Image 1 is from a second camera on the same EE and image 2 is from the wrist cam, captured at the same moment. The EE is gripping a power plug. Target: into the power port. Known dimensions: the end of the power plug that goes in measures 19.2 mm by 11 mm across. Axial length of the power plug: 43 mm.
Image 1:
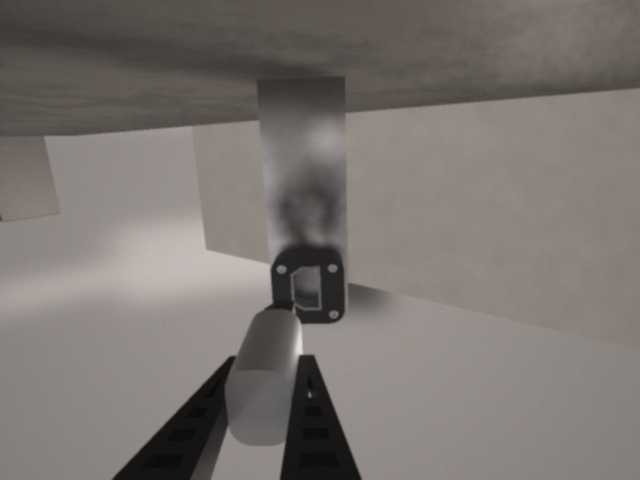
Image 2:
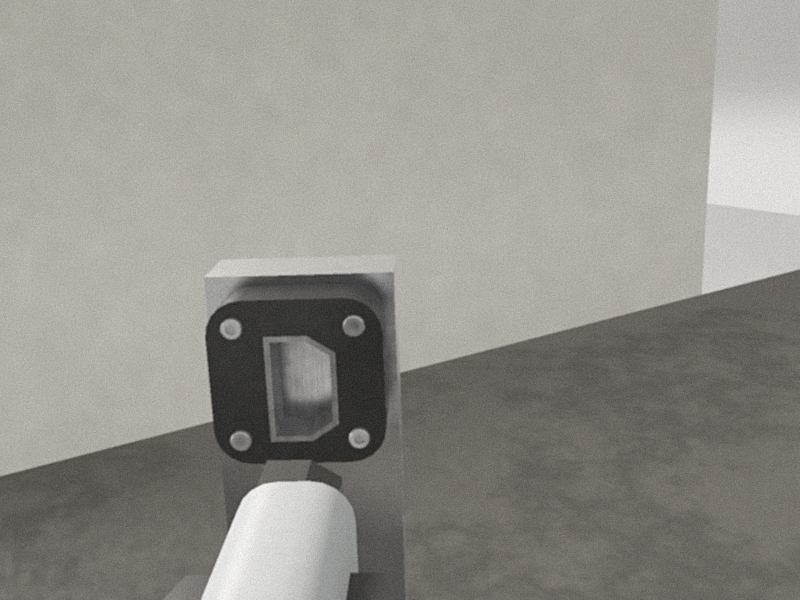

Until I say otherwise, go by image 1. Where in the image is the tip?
[280, 325]
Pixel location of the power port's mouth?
[306, 288]
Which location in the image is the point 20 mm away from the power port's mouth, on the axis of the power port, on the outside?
[303, 307]
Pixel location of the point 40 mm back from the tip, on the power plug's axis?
[261, 400]
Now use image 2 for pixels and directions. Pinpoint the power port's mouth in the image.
[302, 389]
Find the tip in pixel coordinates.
[307, 517]
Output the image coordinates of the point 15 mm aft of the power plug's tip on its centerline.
[294, 572]
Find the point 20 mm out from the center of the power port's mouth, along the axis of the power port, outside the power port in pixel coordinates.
[287, 430]
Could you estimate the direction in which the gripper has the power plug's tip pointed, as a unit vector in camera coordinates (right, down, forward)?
[0.02, -0.26, 0.97]
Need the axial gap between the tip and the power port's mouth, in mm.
43.4 mm
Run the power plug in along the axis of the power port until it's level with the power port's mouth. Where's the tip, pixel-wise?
[334, 408]
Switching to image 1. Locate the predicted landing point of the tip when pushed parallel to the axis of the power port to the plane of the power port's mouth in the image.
[292, 280]
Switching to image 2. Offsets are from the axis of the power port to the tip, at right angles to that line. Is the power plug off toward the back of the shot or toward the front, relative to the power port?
Toward the back
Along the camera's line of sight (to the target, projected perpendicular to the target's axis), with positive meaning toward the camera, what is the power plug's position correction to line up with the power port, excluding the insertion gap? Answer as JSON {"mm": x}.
{"mm": 2.0}
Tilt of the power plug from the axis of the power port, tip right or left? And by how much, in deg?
0°
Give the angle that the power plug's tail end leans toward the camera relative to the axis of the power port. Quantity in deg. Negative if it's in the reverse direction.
0
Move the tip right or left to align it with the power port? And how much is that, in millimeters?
Left, 7.4 mm
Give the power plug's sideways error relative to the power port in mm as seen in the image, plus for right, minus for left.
+7.4 mm
